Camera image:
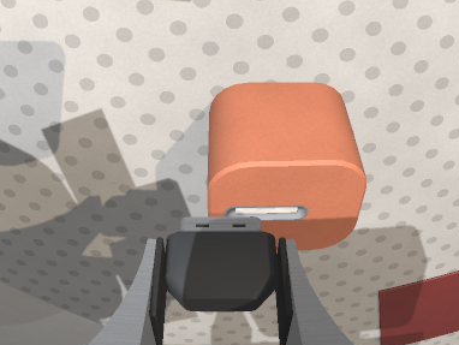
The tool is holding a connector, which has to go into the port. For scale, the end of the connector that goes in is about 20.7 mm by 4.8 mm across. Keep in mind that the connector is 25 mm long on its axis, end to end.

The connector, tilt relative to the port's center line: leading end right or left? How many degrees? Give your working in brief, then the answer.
Leading end at [220, 222]
20 mm back along its center line: [221, 287]
If it were straight, that would be at [220, 287]
The difference has a component of 0.3 px right
At about 4.33 px/mm, that's 0.3 / 4.33 = 0.1 mm
Its tail end leans asin(0.1 / 20) = 0° that way
Answer: 0°

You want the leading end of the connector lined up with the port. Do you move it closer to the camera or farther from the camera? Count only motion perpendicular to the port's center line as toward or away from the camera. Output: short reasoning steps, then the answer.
Leading end at [220, 222], port at [266, 213]
Gap along the axis ≈ 4.8 mm
Pushed straight in, it lands at [220, 208]
Its miss has a component of 7.6 px closer to the camera
Scale that way ≈ 2.36 px/mm
Offset = 7.6 / 2.36 = 3.2 mm
Answer: farther

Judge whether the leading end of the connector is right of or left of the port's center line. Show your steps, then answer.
Leading end at [220, 222], port at [266, 213]
Gap along the axis ≈ 4.8 mm
Pushed straight in, it lands at [220, 208]
Its miss has a component of 45.4 px left
Scale that way ≈ 3.78 px/mm
Offset = 45.4 / 3.78 = 12.0 mm
Answer: left

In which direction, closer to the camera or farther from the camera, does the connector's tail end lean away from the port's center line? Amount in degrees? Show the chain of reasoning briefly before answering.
If it were straight, the connector would be seen about 52° from end-on
It's seen about 52° from end-on
Its tail end leans 52 - 52 = 0°
Answer: 0°

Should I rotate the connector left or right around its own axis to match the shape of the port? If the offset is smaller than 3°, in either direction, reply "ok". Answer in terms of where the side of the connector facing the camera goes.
ok

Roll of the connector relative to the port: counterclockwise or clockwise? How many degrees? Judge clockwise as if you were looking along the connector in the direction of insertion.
0°

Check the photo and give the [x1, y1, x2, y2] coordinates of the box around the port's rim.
[226, 206, 305, 220]

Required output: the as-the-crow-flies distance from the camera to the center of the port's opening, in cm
14.2 cm

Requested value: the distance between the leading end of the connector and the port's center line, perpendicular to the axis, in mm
12.4
